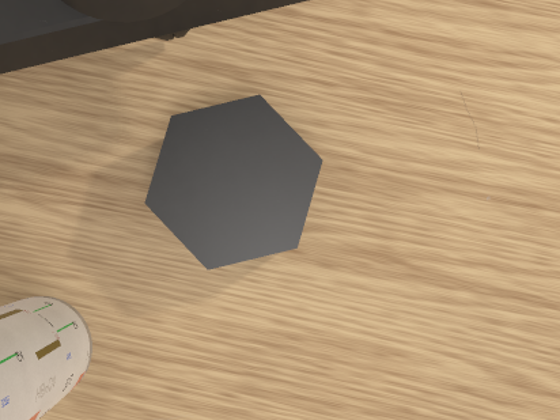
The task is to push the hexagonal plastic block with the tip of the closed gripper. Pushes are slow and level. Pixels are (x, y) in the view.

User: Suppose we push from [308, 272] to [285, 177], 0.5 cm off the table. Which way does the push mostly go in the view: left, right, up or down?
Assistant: up

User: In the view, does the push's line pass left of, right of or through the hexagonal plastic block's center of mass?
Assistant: Right of it

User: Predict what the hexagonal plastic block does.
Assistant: It slides, and turns counterclockwise by about 20° (seen from above).
